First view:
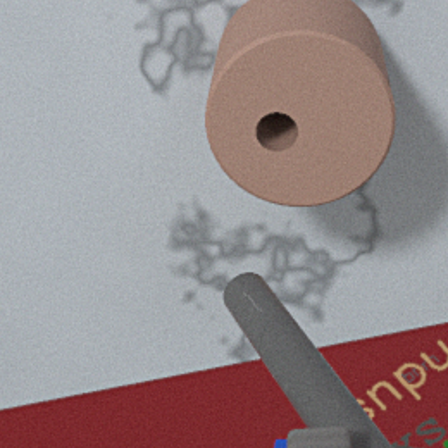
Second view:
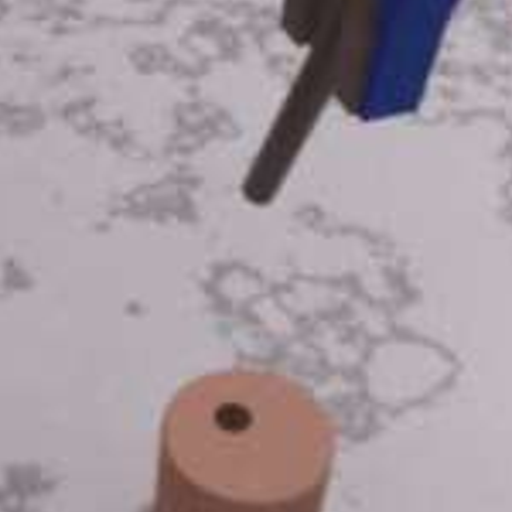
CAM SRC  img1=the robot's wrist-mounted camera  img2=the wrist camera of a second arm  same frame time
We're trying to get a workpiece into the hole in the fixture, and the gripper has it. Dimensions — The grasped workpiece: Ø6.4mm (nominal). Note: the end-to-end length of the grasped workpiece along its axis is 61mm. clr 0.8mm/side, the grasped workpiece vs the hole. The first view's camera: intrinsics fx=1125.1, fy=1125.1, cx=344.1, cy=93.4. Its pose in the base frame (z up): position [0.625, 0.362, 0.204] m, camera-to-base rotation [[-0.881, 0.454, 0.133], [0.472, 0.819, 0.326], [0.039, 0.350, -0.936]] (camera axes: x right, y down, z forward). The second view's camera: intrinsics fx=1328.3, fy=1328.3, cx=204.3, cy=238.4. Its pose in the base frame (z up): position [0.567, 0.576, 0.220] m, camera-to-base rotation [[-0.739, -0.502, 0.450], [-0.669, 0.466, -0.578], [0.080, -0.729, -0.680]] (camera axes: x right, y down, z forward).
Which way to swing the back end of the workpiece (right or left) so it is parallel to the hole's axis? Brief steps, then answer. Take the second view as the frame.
Tip at [258, 191]
30 mm back along its center line: [304, 103]
If it were straight, that would be at [277, 52]
The difference has a component of 33.7 px right
At about 6.24 px/mm, that's 33.7 / 6.24 = 5.4 mm
Its back end leans asin(5.4 / 30) = 10° that way, so its tip points left
Answer: left
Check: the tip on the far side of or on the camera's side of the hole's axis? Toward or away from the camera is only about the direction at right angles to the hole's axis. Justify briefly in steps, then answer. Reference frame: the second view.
The second view: tip at [258, 191], hole at [232, 417]
The first view: tip at [243, 291], hole at [276, 132]
Let g be the gap along the axis, d the offset away from the second view's camera, and s the offset to the right in the second view
s ≈ -1.4 mm
In the second view it looks 40.1 mm out along the axis: 0.64 g + 0.77 d = 40.1
In the first view it looks -3.6 mm across the axis (right is positive): -0.92 d + 0.4 s = -3.6
Solving: g = 58.7 mm, d = 3.3 mm
Answer: far side
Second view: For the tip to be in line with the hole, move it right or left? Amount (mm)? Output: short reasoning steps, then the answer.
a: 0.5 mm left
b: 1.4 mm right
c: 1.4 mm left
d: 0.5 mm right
Tip at [258, 191], hole at [232, 417]
Gap along the axis ≈ 58.8 mm
Pushed straight in, it lands at [227, 404]
Its miss has a component of 7.0 px left
Scale that way ≈ 4.83 px/mm
Offset = 7.0 / 4.83 = 1.4 mm
Answer: b
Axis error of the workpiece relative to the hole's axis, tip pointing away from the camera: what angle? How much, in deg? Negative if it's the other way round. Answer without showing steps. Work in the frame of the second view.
19
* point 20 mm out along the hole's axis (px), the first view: [274, 176]
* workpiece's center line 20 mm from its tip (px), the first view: [296, 365]
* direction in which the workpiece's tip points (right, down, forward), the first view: [-0.41, -0.31, 0.86]
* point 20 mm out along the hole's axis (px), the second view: [242, 352]
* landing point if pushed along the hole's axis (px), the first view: [257, 131]
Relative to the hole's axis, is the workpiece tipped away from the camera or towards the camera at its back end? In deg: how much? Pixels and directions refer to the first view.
3° towards
